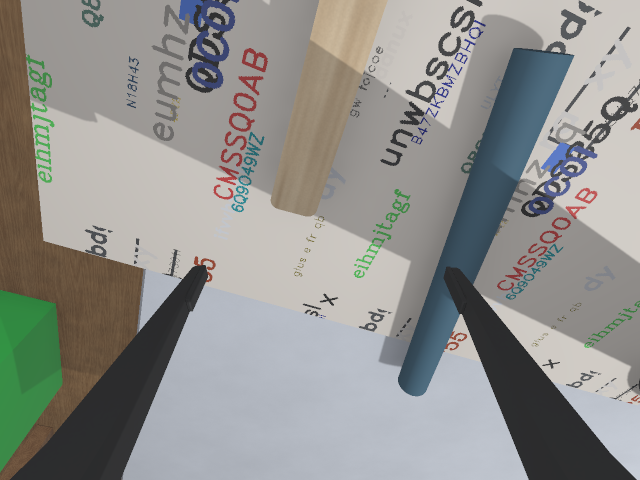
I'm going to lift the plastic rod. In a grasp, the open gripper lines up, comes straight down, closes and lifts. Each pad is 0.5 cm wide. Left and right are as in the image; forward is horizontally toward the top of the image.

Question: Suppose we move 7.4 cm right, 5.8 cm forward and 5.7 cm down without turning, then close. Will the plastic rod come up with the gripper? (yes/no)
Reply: yes

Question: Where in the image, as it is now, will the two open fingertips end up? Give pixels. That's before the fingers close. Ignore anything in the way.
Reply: (419, 56) and (632, 56)

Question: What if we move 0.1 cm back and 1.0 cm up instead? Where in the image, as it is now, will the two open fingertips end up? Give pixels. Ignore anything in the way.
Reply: (198, 291) and (453, 293)

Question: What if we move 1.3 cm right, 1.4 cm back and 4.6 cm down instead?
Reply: (267, 231) and (437, 232)

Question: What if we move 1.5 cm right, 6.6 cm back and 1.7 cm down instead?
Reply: (274, 355) and (438, 356)

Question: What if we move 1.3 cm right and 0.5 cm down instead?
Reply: (248, 261) and (477, 262)

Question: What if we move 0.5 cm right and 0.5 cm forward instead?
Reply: (219, 259) and (463, 261)

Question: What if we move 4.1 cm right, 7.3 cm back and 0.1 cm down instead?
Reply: (328, 396) and (503, 398)

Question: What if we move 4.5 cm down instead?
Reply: (236, 206) and (415, 207)

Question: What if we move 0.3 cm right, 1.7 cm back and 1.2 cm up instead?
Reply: (214, 333) and (454, 335)
